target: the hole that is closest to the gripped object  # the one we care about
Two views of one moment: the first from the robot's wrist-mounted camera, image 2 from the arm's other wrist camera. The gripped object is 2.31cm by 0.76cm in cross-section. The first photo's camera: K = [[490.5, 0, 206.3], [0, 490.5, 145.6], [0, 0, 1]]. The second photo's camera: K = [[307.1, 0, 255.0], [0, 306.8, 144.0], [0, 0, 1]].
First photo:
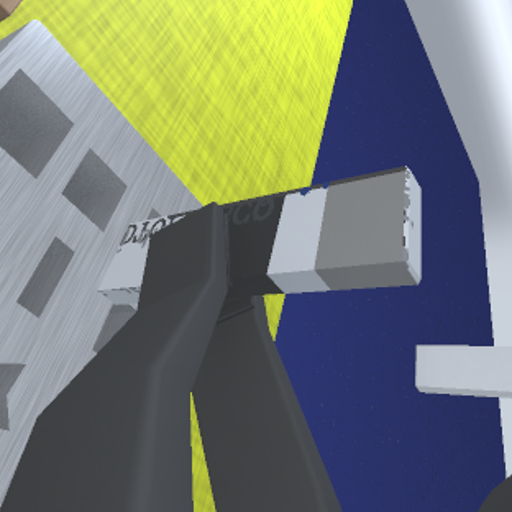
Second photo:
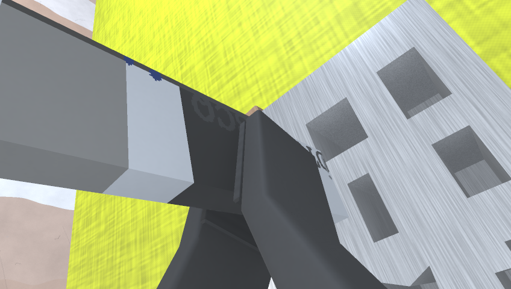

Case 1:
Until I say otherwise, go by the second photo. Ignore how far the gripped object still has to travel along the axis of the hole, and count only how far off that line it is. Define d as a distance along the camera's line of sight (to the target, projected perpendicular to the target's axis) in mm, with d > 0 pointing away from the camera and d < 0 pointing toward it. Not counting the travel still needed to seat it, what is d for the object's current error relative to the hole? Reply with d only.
1

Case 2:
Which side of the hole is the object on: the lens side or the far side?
the far side

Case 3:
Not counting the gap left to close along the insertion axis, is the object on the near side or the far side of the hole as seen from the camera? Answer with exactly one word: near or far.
far
